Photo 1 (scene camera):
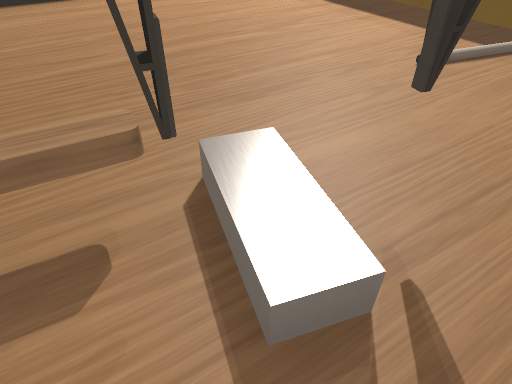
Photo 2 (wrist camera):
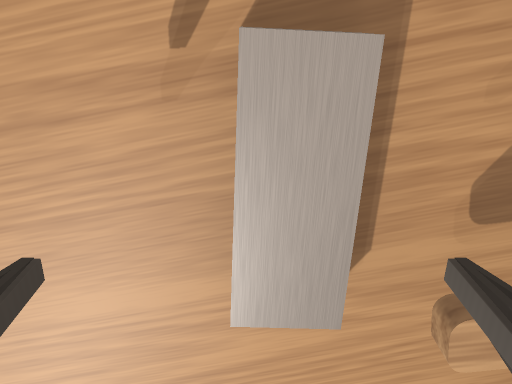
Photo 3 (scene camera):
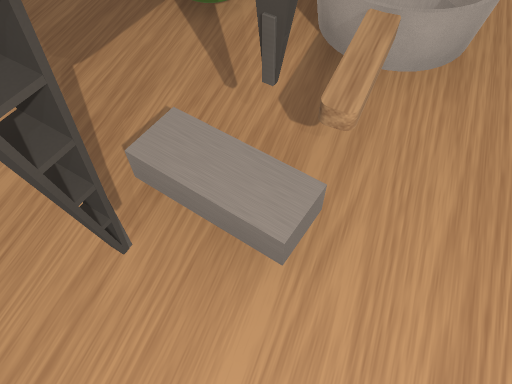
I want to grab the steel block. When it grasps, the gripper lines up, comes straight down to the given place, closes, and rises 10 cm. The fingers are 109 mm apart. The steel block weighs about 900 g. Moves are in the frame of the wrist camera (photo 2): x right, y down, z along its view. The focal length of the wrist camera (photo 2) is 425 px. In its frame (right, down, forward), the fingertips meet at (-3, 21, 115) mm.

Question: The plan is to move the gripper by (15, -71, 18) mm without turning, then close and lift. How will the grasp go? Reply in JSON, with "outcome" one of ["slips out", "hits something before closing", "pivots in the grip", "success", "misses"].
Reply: {"outcome": "pivots in the grip"}
